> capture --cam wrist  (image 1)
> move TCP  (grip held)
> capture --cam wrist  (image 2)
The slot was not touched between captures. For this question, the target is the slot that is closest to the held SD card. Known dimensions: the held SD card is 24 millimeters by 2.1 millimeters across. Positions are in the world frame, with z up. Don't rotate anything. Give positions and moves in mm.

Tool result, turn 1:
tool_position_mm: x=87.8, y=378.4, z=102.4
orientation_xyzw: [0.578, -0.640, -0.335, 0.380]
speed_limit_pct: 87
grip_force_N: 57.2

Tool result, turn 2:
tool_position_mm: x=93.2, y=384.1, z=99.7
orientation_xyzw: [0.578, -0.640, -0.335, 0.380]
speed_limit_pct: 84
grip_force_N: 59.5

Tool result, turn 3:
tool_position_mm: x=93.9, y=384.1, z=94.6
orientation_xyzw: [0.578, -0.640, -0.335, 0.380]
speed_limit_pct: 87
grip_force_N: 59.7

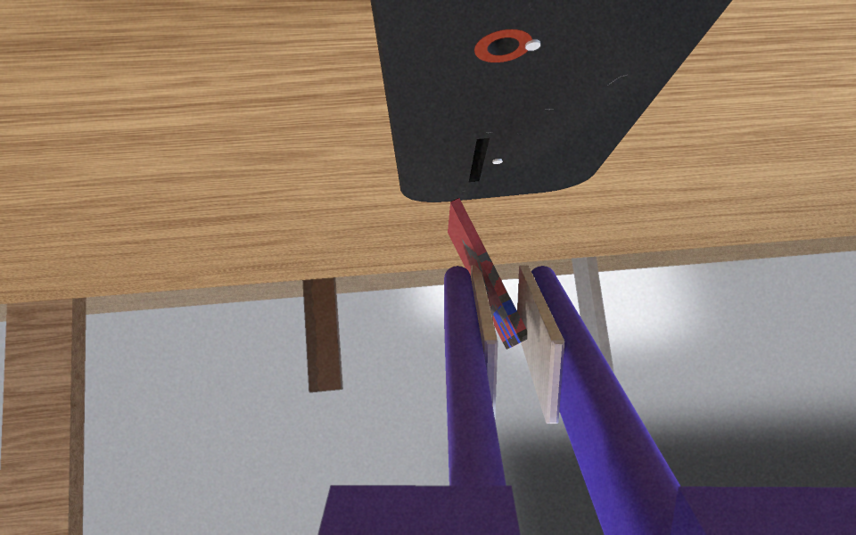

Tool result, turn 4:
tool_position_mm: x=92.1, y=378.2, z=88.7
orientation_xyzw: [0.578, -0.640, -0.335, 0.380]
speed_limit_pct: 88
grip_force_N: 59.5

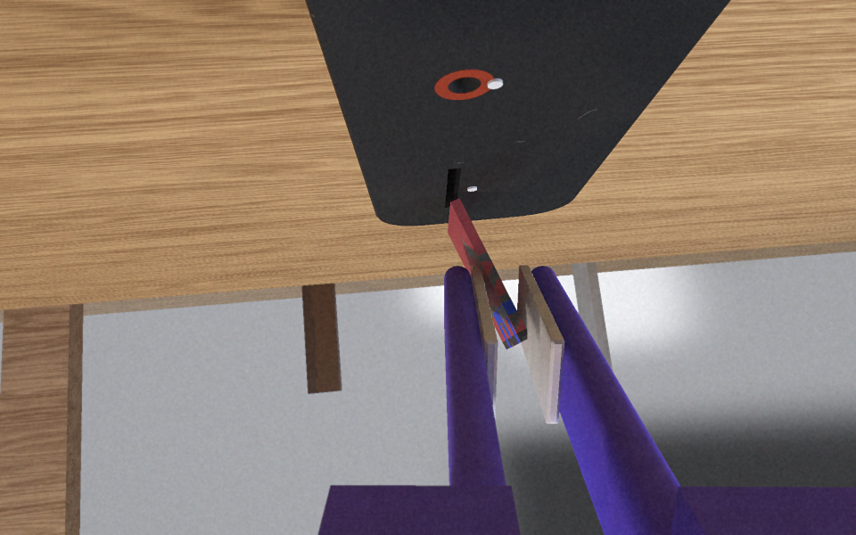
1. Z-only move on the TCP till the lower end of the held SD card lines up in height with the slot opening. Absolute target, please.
x=92.1, y=378.2, z=87.1
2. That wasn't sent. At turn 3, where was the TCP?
x=93.9, y=384.1, z=94.6
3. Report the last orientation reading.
[0.578, -0.640, -0.335, 0.380]
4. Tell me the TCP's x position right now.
92.1 mm
